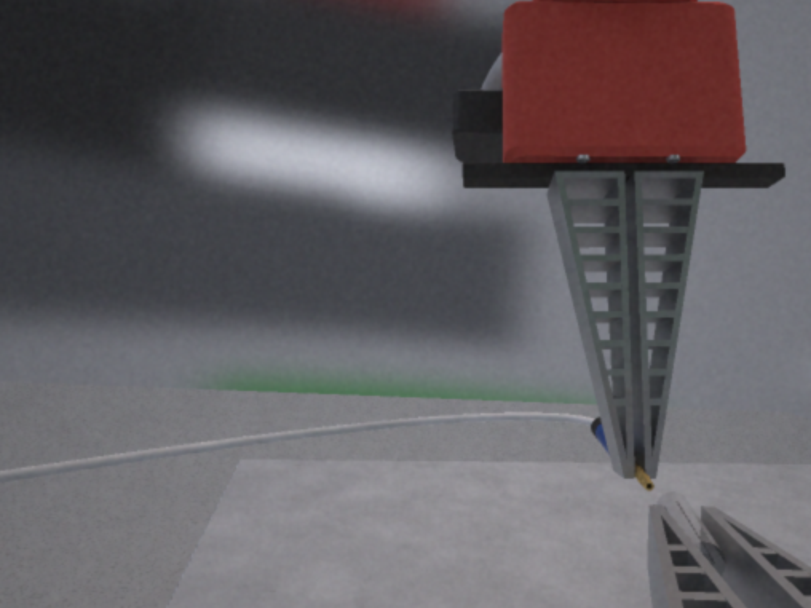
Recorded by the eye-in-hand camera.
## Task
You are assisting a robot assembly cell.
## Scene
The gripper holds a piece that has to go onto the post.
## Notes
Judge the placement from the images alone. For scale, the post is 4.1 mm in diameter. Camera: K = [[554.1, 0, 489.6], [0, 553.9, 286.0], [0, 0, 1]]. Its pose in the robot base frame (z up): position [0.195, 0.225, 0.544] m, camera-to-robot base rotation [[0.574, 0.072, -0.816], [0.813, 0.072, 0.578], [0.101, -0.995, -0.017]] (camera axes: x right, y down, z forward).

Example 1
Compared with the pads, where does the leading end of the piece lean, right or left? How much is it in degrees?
right, 5 degrees
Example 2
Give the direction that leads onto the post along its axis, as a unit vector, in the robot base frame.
[-0.82, 0.57, -0.01]
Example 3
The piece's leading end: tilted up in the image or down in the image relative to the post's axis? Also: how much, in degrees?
0 degrees
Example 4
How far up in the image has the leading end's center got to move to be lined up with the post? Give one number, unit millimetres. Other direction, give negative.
-0.7
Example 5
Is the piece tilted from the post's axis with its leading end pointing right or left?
right
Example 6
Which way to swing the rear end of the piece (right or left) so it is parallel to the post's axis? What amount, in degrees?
right, 6 degrees
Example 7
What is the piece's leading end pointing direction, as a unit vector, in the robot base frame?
[-0.76, 0.65, 0.00]
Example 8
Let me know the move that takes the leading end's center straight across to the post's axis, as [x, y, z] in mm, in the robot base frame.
[-0.6, -0.8, -0.8]
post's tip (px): (649, 486)
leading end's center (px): (672, 508)
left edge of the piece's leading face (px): (655, 507)
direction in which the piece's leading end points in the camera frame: [0.10, -0.01, 1.00]
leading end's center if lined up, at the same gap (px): (669, 510)
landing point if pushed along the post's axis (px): (652, 484)
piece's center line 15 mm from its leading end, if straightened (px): (692, 530)
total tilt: 6 degrees
